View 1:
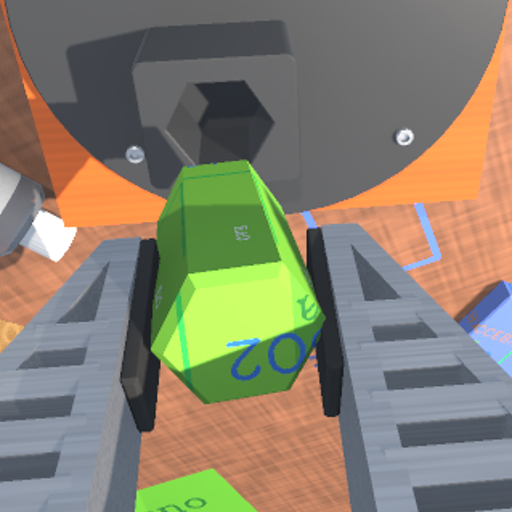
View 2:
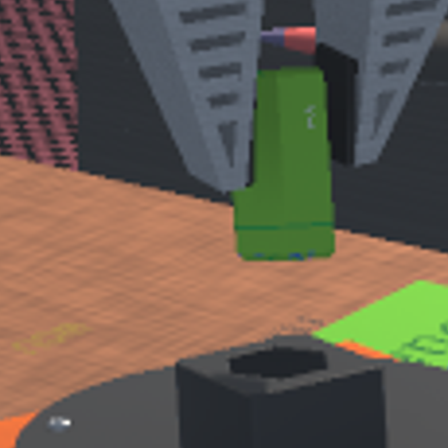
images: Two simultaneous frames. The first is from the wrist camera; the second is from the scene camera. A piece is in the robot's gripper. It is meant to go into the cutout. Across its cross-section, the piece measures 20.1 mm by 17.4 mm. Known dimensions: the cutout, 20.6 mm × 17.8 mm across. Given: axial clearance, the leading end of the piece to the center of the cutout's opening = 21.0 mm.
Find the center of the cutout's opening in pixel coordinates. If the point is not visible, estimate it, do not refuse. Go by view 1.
(219, 126)

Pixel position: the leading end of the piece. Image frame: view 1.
(219, 210)

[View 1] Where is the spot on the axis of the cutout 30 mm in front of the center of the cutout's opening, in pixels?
(215, 220)

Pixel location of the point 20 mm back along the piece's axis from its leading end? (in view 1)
(230, 272)

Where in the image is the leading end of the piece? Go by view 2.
(285, 258)

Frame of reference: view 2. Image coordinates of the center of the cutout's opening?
(277, 362)

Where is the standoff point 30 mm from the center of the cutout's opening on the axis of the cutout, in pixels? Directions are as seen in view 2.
(268, 206)

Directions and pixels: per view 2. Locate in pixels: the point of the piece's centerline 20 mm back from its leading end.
(278, 150)

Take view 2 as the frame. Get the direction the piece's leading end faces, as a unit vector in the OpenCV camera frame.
[0.05, 1.00, -0.04]

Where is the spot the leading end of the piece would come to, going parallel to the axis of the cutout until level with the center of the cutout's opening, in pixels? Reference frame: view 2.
(291, 367)

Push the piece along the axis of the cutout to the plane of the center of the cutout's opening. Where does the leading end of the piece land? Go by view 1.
(221, 147)

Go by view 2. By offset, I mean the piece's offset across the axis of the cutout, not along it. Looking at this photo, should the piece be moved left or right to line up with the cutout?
It should be moved left.

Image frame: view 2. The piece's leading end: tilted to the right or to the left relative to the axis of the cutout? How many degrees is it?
0°

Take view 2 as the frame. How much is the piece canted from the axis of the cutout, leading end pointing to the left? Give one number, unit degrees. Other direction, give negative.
0

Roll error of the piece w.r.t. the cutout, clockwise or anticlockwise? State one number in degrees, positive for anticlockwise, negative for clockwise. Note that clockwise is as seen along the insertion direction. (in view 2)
0

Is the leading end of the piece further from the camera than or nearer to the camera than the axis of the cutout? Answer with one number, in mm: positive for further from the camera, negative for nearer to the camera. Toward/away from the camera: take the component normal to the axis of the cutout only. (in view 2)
-3.9

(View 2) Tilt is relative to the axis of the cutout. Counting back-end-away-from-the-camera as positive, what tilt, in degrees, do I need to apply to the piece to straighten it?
-12 degrees

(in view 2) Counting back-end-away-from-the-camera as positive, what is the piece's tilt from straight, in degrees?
12 degrees

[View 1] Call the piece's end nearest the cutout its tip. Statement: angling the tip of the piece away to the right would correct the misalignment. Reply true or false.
true

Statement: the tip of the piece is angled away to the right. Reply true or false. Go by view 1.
false

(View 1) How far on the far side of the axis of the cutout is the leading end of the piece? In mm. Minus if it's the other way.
4.6
